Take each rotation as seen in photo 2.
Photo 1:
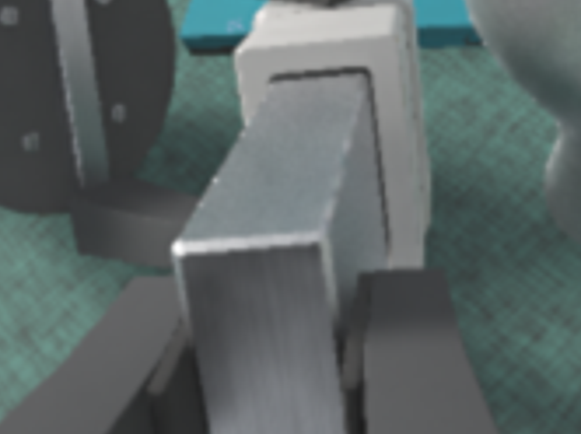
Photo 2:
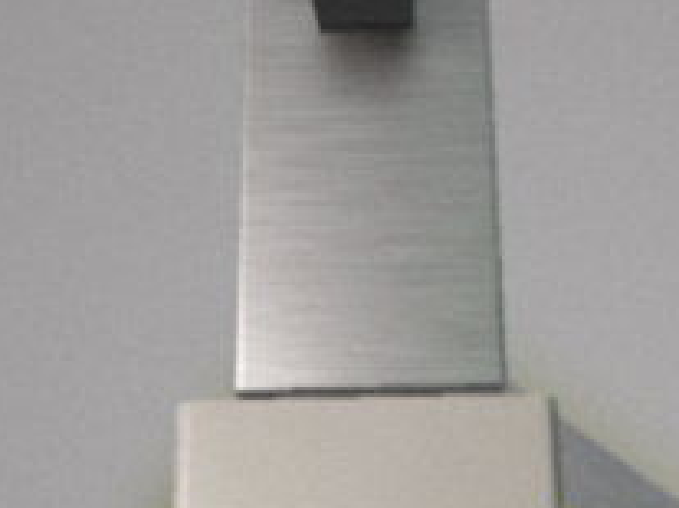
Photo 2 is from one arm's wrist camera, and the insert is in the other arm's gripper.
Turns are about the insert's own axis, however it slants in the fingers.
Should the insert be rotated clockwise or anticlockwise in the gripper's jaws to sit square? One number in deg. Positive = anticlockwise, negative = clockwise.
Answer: 3
